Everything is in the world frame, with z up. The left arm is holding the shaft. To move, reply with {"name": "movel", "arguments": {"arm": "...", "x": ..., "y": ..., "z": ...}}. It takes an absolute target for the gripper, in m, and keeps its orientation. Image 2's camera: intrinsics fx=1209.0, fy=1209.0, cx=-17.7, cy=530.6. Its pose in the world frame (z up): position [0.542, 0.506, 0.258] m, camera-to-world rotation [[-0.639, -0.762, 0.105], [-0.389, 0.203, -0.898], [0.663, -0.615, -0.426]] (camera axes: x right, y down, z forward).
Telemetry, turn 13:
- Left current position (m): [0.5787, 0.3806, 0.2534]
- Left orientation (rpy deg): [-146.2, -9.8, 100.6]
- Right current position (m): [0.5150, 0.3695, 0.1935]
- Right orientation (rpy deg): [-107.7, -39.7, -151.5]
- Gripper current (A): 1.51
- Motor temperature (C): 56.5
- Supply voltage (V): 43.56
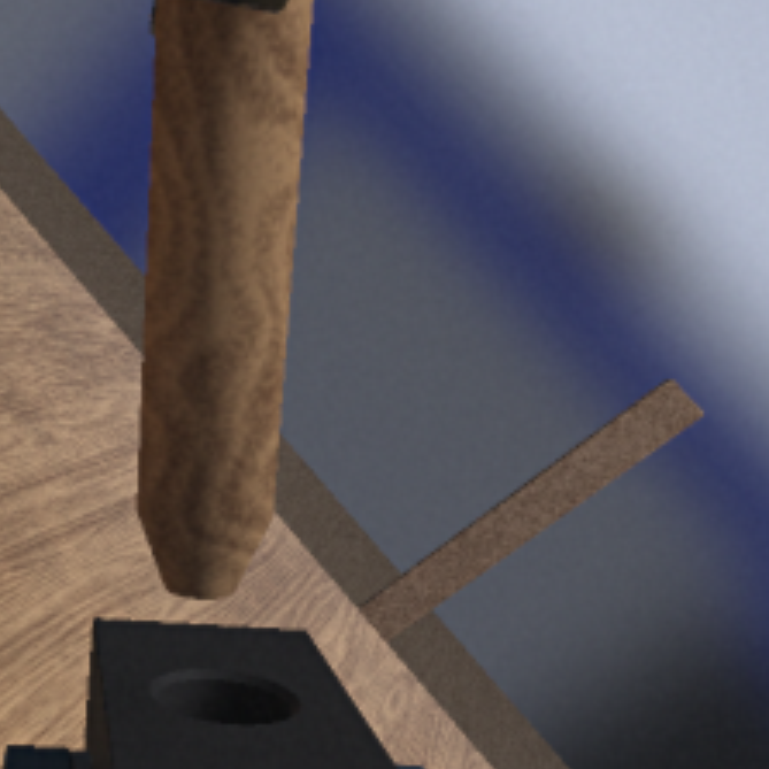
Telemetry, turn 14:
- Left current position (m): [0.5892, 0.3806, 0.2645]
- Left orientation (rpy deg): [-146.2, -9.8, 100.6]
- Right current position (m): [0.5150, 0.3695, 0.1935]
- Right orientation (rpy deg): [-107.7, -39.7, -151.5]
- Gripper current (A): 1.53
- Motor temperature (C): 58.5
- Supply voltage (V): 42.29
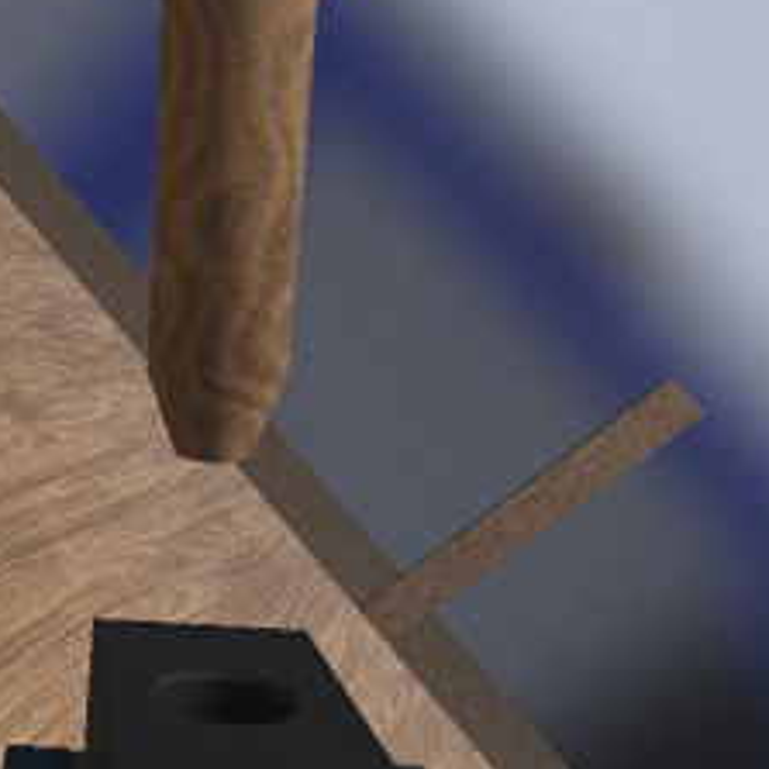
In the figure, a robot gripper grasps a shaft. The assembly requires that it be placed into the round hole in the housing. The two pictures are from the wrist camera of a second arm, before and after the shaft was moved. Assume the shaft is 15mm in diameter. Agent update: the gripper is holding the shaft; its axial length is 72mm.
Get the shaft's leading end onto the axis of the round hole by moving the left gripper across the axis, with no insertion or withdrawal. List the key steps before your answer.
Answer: Now at [0.5892, 0.3806, 0.2645]
Move by [-0.0028, -0.0009, 0.0026]
x: 0.5892 - 0.0028 = 0.5864
y: 0.3806 - 0.0009 = 0.3797
z: 0.2645 + 0.0026 = 0.2671
=> {"name": "movel", "arguments": {"arm": "left", "x": 0.5864, "y": 0.3797, "z": 0.2671}}
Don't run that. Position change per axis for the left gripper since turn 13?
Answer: [0.0105, 0.0000, 0.0111]
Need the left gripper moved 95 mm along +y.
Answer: {"name": "movel", "arguments": {"arm": "left", "x": 0.5892, "y": 0.4756, "z": 0.2645}}
